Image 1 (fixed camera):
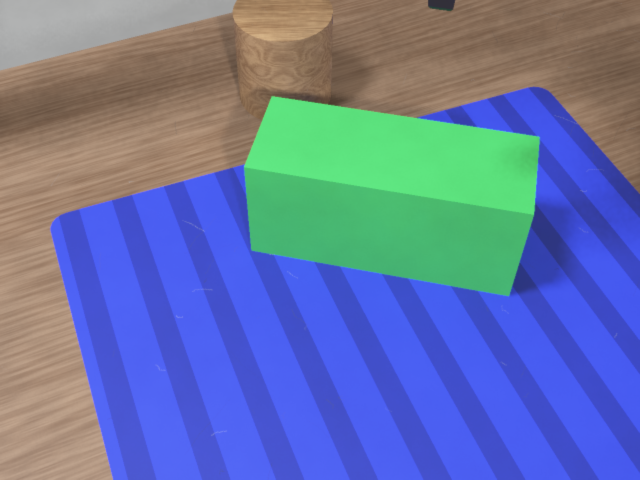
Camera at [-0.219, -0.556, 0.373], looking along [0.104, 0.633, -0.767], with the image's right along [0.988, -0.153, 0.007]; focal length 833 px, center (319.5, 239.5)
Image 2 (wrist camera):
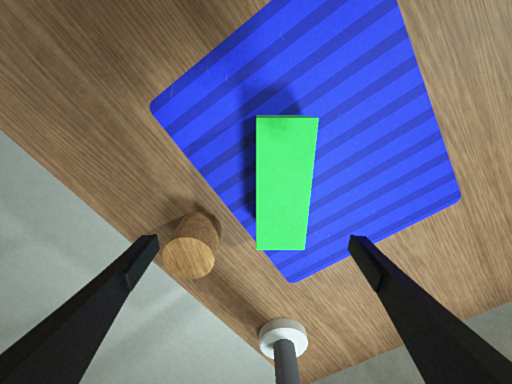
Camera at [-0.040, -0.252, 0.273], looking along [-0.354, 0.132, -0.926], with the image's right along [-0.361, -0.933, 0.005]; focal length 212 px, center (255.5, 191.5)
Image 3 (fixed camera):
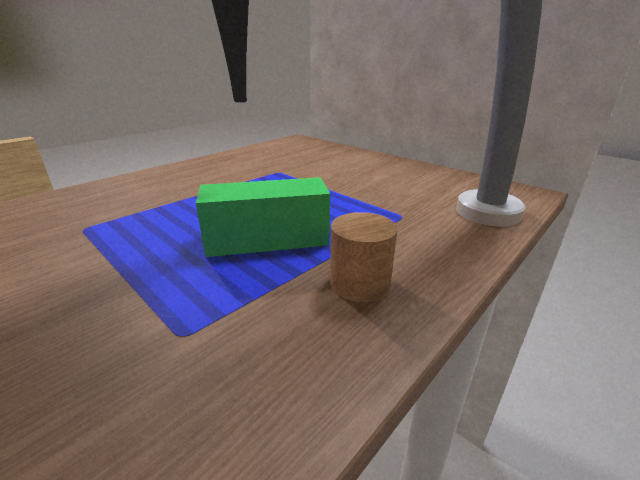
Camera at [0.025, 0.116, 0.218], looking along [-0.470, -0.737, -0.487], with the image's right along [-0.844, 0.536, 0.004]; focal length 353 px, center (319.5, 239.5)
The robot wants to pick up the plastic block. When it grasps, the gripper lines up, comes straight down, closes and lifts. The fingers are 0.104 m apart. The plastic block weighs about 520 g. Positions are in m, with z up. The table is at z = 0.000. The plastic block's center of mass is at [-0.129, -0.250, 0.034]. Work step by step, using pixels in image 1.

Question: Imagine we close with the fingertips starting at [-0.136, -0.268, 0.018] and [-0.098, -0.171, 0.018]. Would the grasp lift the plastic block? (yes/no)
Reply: Open fingertips: [382, 239] and [411, 117]
Their height above the table: 0.018 m
Way in: a finger hits the plastic block at [397, 181].
Answer: no
